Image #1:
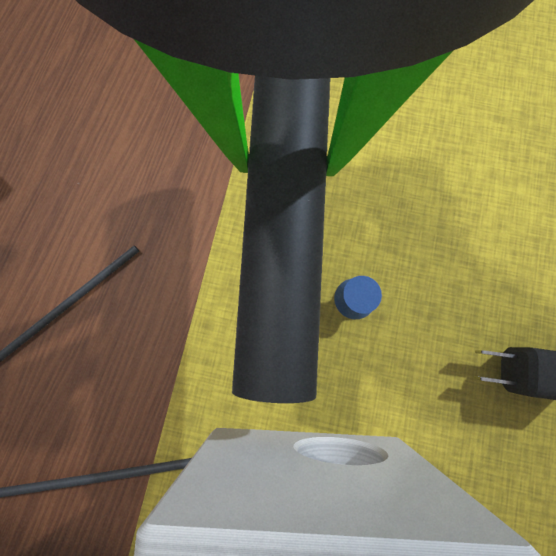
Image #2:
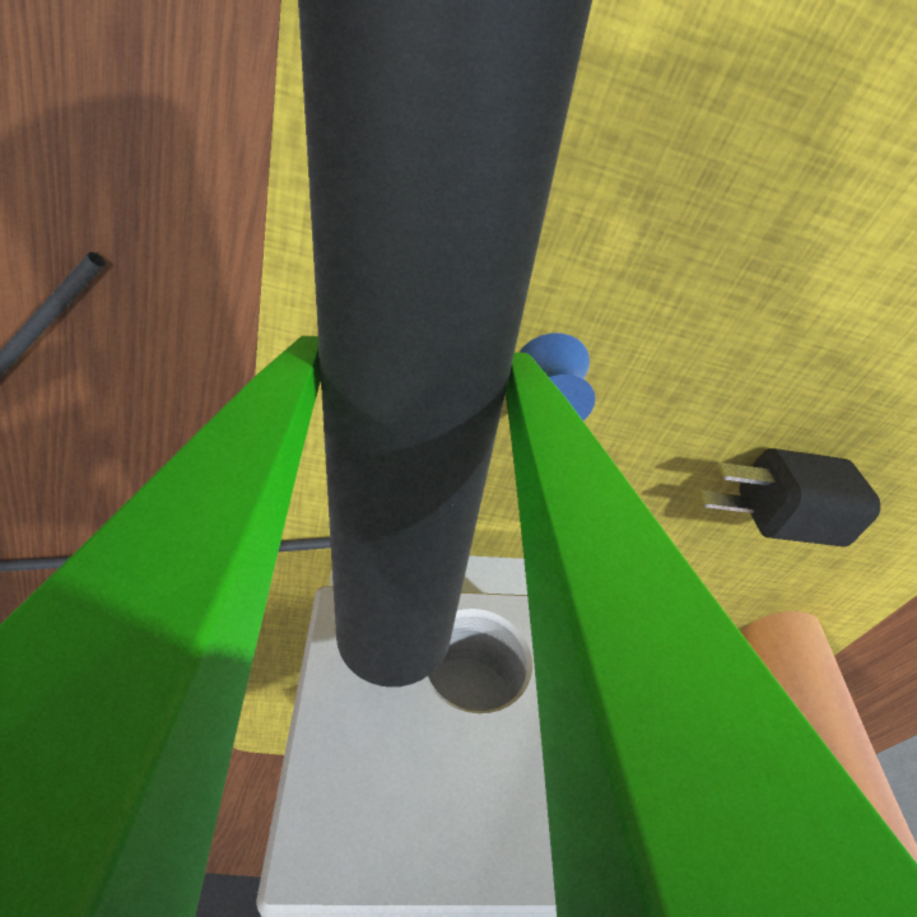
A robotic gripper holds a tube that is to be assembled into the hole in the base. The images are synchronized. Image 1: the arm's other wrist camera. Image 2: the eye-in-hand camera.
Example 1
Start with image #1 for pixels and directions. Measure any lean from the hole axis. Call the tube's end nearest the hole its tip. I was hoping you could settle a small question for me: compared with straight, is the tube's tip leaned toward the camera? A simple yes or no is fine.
No
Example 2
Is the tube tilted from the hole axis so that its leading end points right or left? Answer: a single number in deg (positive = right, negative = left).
-1
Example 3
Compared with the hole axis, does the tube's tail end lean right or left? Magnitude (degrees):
1 degree right
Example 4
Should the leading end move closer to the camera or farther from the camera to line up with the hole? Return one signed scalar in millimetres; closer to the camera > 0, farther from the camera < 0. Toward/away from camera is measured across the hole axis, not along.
-5.6
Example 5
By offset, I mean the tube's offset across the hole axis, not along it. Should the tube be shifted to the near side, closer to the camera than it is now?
No
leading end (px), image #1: (274, 393)
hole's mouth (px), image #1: (339, 449)
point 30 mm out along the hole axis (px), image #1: (341, 360)
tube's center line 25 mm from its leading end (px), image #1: (278, 321)
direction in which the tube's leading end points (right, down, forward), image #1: [-0.06, 0.99, -0.12]
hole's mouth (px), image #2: (476, 657)
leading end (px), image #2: (394, 631)
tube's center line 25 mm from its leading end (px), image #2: (398, 576)
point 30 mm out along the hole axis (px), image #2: (491, 596)
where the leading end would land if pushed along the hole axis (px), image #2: (392, 666)
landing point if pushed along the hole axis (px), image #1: (271, 448)
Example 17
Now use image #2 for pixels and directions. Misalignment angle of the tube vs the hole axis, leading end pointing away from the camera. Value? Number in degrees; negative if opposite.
3
